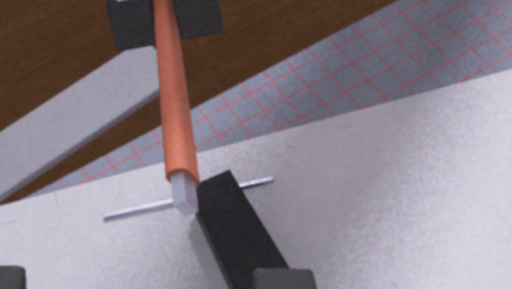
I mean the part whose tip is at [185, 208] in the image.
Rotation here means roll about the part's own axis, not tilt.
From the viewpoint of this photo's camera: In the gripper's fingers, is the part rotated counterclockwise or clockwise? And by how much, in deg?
Counterclockwise, 20 degrees
